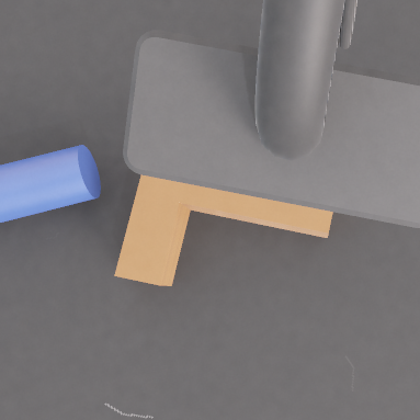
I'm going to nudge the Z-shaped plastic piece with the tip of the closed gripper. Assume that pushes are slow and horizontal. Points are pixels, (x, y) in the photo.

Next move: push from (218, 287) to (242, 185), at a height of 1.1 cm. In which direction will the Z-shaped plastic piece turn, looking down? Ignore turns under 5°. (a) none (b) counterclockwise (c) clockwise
a
